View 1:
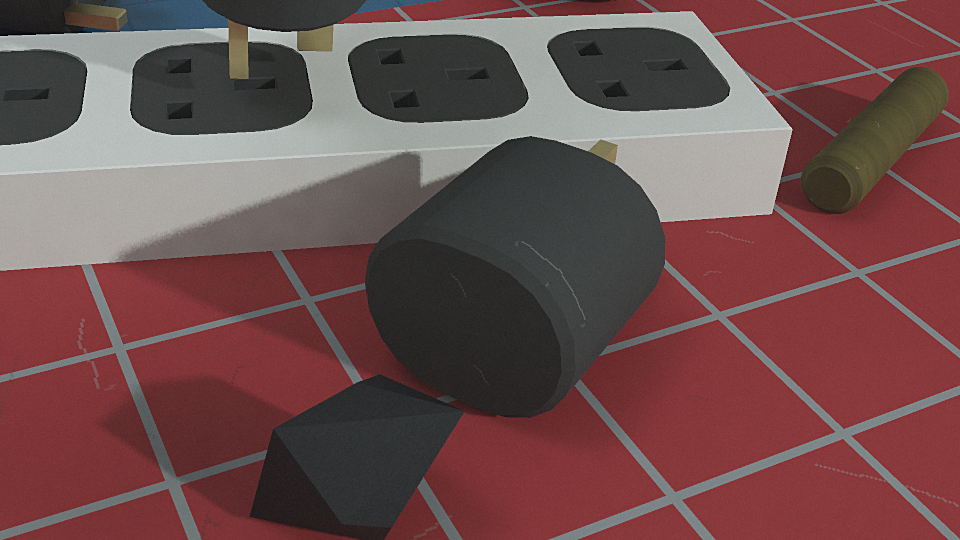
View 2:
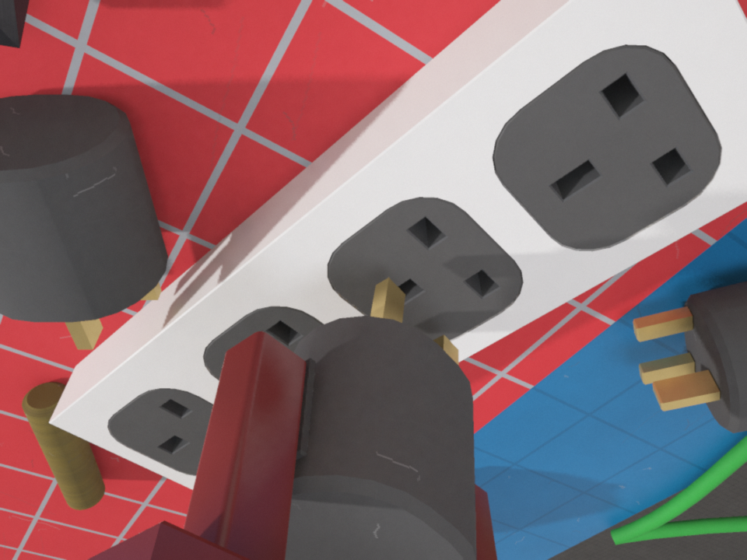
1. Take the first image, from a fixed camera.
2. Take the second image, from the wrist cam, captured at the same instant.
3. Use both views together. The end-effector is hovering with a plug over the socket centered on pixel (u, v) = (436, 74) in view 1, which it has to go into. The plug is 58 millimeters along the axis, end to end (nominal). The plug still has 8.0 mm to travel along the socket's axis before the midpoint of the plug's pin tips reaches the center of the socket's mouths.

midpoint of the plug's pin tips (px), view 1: (281, 46)
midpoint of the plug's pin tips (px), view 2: (388, 332)
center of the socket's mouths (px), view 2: (291, 368)
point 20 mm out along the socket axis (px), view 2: (283, 426)
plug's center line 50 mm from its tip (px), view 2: (364, 512)
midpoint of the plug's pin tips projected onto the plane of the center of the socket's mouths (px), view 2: (388, 310)
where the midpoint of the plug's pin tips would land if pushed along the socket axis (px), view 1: (283, 78)
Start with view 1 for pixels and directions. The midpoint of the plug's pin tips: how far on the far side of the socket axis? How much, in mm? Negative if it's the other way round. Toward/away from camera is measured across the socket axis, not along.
-2.5
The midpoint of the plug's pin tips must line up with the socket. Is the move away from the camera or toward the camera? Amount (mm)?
away, 2.5 mm
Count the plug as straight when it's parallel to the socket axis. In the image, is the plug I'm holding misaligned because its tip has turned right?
No
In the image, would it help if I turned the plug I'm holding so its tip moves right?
Yes
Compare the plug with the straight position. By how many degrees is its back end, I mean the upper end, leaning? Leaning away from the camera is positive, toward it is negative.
-6.4°
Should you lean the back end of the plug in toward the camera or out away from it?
away
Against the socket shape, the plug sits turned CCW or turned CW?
CW
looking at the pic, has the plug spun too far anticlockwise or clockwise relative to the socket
clockwise
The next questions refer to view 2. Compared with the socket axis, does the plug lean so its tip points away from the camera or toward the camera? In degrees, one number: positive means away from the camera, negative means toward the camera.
2.8
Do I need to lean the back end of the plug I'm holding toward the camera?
No.
